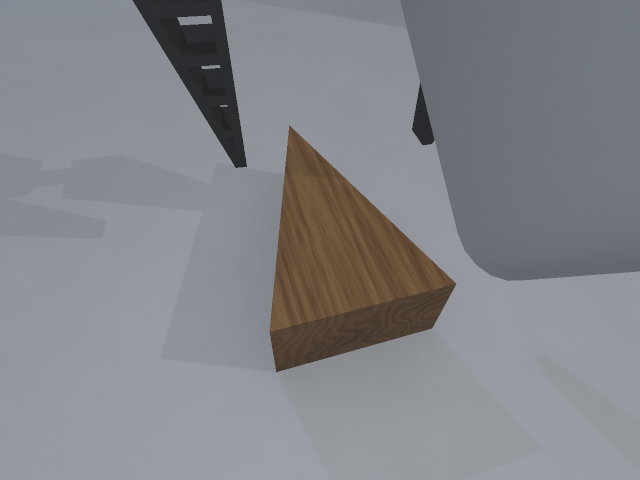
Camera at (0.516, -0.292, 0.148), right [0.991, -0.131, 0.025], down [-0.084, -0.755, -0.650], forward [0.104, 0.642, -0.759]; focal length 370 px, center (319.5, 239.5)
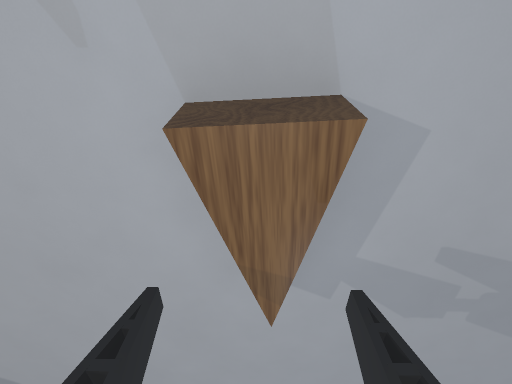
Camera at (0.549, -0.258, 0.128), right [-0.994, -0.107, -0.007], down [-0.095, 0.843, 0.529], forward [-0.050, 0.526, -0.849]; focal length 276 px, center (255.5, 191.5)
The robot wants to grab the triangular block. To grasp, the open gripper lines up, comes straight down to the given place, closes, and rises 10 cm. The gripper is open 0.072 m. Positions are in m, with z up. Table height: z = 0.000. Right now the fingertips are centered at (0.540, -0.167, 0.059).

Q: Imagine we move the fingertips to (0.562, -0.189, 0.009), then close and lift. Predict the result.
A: A finger hits the triangular block on the way in.
